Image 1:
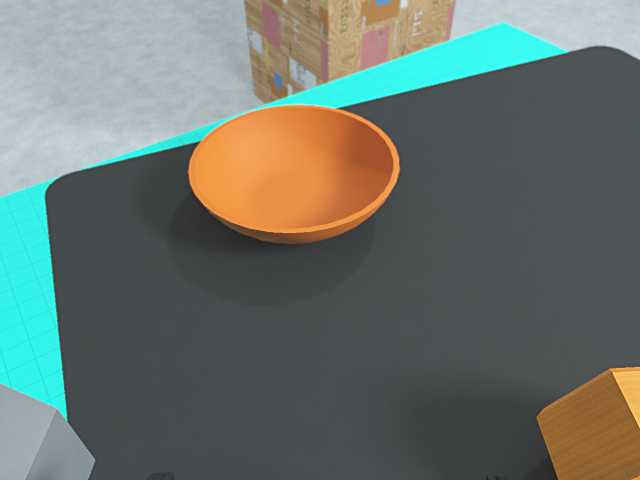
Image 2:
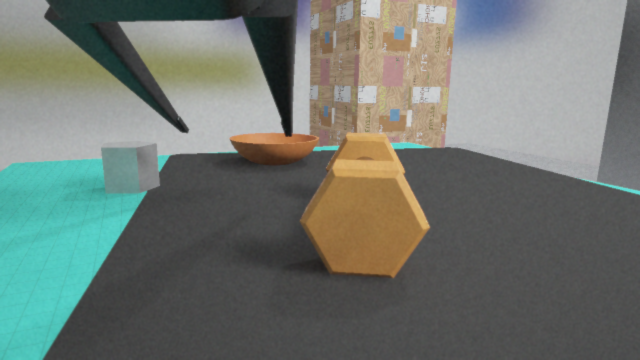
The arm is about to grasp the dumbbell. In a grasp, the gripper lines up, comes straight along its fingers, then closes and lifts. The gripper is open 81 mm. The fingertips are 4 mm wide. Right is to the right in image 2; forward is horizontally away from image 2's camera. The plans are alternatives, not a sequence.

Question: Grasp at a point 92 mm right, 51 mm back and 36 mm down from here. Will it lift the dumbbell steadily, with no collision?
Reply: Yes.

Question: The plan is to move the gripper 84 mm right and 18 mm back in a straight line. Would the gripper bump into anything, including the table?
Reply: No
